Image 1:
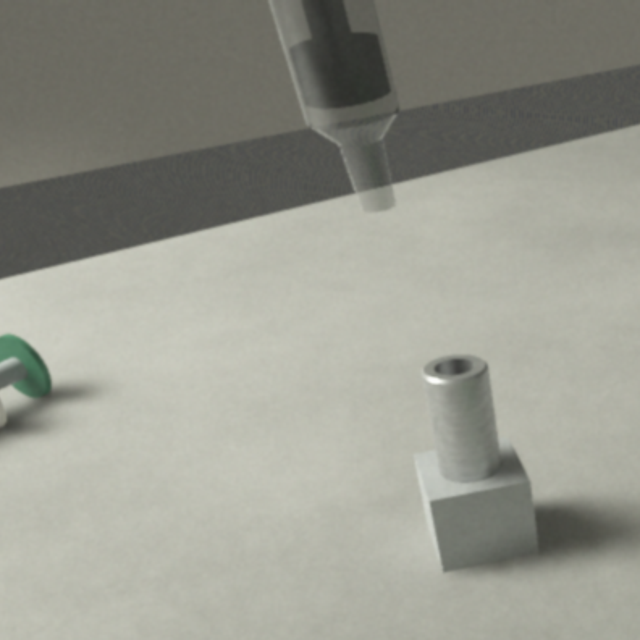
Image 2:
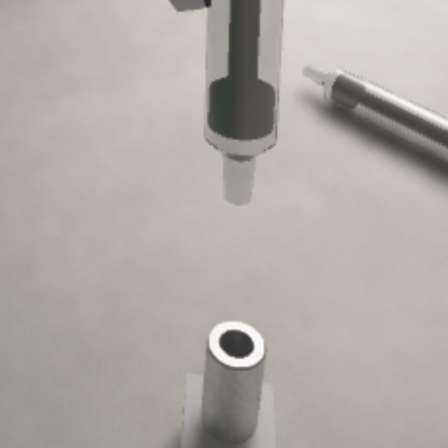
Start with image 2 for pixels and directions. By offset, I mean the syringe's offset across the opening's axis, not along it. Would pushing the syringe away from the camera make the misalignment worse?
Yes
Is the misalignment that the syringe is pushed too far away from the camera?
Yes
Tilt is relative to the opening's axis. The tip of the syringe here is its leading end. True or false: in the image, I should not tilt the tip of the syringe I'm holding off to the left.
False
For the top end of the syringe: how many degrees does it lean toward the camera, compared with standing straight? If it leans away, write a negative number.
-5°
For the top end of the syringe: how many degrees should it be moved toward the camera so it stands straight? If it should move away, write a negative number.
+5°
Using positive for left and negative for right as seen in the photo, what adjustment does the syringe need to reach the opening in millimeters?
-2.2 mm
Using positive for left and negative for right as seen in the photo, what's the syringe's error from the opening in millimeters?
+2.2 mm
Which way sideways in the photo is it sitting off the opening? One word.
left
